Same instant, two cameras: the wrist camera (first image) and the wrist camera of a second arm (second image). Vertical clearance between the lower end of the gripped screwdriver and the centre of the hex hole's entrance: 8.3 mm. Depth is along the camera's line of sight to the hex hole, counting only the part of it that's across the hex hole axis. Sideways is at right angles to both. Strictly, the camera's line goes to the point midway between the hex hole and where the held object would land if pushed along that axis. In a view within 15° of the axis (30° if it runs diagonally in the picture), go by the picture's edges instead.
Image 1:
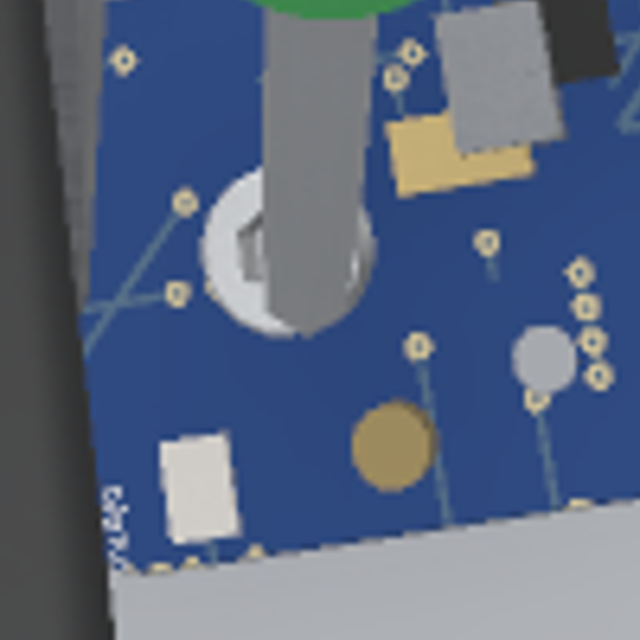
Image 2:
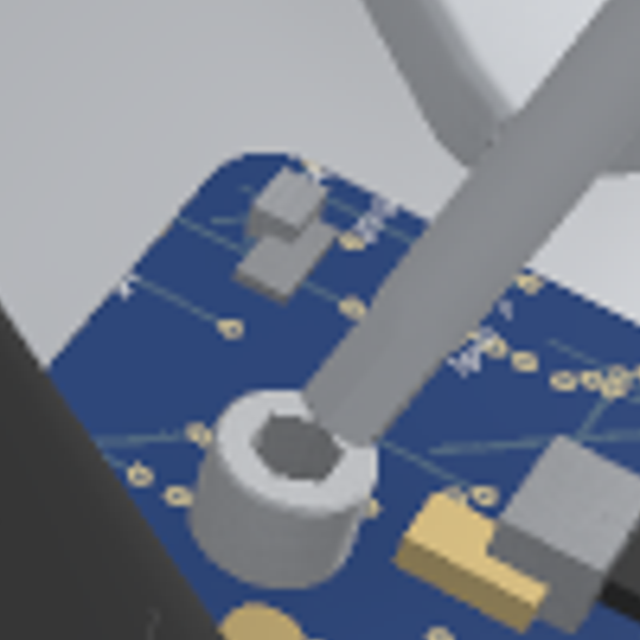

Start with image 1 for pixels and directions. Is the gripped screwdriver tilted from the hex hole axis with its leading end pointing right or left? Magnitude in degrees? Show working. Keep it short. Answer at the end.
Leading end at [306, 292]
30 mm back along its center line: [315, 132]
If it were straight, that would be at [234, 304]
The difference has a component of 75.7 px right
At about 15.41 px/mm, that's 75.7 / 15.41 = 4.9 mm
Its tail end leans asin(4.9 / 30) = 9° that way, so its leading end points left
Answer: 9° left
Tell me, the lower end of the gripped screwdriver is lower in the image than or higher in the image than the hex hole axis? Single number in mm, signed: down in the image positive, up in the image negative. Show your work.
Leading end at [306, 292], hex hole at [279, 251]
Gap along the axis ≈ 8.3 mm
Pushed straight in, it lands at [323, 289]
Its miss has a component of 38.4 px down in the image
Scale that way ≈ 13.94 px/mm
Offset = 38.4 / 13.94 = 2.8 mm
Answer: 2.8
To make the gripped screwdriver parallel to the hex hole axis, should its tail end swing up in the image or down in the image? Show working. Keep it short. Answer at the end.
Leading end at [306, 292]
30 mm back along its center line: [315, 132]
If it were straight, that would be at [234, 304]
The difference has a component of 172.1 px up in the image
At about 16.48 px/mm, that's 172.1 / 16.48 = 10.4 mm
Its tail end leans asin(10.4 / 30) = 20° that way, so its leading end points down in the image
Answer: down
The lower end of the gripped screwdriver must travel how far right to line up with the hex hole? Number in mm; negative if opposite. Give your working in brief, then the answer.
Leading end at [306, 292], hex hole at [279, 251]
Gap along the axis ≈ 8.3 mm
Pushed straight in, it lands at [323, 289]
Its miss has a component of 43.8 px right
Scale that way ≈ 12.98 px/mm
Offset = 43.8 / 12.98 = 3.4 mm
Answer: -3.4
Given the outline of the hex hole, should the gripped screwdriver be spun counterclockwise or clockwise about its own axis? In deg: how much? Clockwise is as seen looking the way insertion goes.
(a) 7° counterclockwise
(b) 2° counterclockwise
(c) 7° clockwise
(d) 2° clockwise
a
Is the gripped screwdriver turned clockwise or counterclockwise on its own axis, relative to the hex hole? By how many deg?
7° clockwise
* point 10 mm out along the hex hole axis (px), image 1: [257, 252]
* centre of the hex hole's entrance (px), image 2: [296, 447]
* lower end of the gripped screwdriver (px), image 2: [338, 418]
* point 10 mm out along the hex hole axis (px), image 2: [327, 357]
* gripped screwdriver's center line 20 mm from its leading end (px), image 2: [500, 216]
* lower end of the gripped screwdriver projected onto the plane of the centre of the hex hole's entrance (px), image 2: [312, 493]
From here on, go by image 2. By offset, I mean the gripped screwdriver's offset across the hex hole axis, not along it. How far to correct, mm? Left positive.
2.1 mm
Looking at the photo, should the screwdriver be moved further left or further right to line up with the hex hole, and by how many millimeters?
Further left, 2.1 mm
